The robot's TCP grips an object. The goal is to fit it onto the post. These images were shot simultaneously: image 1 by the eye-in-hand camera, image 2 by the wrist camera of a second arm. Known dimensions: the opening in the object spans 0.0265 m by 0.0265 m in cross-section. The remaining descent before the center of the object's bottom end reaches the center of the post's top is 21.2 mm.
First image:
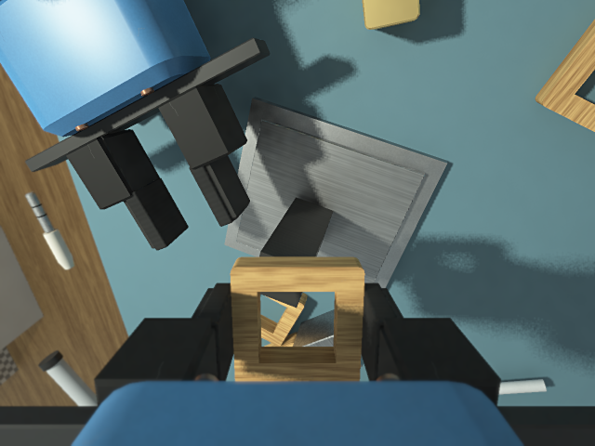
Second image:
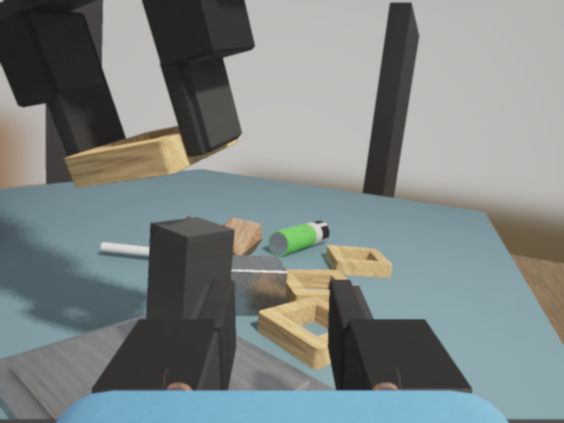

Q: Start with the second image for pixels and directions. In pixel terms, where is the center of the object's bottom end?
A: (161, 163)
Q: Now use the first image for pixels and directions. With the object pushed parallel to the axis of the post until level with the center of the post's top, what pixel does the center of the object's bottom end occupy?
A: (310, 279)
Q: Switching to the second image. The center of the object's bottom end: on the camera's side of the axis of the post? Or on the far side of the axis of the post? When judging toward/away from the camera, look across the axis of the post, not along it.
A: far side
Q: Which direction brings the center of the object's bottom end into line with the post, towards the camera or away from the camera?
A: towards
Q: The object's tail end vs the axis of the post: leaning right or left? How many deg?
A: left, 20°
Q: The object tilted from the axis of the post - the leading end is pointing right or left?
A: right
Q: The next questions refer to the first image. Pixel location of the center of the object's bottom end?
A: (297, 313)
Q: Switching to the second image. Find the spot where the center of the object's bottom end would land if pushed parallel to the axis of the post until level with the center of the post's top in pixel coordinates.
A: (158, 220)
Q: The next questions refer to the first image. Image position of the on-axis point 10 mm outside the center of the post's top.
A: (271, 295)
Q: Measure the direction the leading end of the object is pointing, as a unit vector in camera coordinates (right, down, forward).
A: [0.00, -0.23, 0.97]
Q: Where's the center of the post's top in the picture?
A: (279, 280)
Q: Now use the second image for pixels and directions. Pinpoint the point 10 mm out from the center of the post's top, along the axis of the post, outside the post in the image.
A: (194, 199)
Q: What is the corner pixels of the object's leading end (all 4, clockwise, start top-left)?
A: (72, 188), (153, 156), (240, 141), (173, 174)
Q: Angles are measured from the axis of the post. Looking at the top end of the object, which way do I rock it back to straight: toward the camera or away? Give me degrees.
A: Away from the camera, 3°
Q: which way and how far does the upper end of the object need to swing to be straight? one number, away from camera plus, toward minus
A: +3°
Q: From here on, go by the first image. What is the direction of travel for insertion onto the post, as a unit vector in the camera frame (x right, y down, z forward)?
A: [0.25, -0.45, 0.86]
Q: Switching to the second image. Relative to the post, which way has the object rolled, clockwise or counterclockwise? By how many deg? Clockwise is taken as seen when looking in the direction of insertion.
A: counterclockwise, 17°
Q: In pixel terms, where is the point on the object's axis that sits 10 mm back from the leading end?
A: (152, 136)
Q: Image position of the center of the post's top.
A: (193, 226)
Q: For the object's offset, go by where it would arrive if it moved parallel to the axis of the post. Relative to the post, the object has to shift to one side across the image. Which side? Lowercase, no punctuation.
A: right
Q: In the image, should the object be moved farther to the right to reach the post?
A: Yes
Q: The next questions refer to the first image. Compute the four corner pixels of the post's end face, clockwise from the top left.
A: (260, 251), (309, 270), (296, 308), (250, 290)
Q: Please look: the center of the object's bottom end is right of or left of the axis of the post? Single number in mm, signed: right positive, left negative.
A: 12
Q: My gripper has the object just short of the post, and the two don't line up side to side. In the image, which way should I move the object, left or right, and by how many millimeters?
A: Left, 12 mm
